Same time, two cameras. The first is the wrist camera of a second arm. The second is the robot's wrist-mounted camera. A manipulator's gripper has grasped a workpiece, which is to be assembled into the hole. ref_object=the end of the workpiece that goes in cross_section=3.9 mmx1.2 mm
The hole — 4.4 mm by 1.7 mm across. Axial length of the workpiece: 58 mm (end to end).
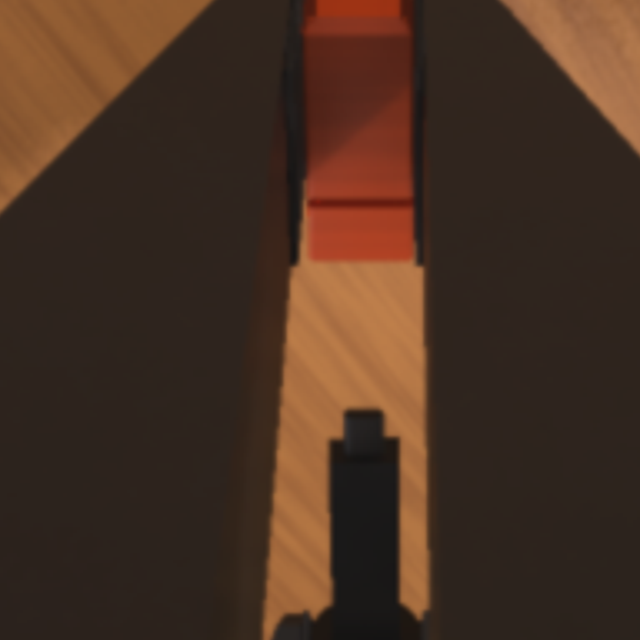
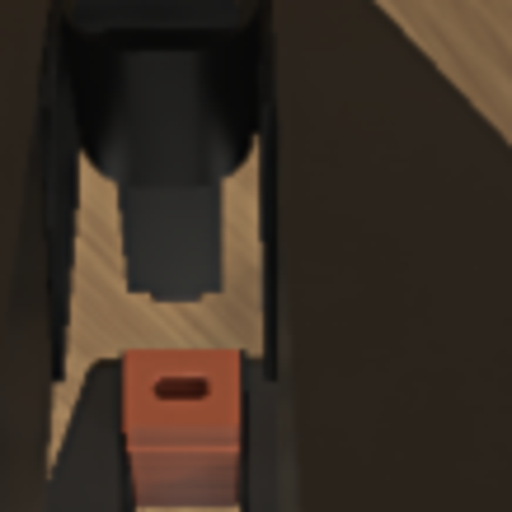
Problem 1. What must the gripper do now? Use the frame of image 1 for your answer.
It's lined up and straight, so push it straight in.
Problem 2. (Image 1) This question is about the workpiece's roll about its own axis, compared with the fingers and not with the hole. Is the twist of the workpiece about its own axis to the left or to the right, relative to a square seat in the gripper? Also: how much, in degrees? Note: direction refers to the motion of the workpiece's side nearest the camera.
0.0 degrees
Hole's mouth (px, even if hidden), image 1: [361, 237]
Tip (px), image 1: [363, 413]
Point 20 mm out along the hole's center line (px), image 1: [363, 409]
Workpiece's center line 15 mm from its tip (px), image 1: [365, 529]
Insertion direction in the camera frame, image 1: [0.00, -0.87, -0.49]
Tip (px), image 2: [176, 294]
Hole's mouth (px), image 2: [182, 386]
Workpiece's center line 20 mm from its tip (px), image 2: [170, 185]
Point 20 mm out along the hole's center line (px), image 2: [177, 296]
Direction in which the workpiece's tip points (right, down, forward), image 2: [0.01, 0.47, 0.88]
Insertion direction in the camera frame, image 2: [0.01, 0.47, 0.88]
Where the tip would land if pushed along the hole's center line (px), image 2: [182, 386]
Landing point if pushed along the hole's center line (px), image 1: [361, 237]
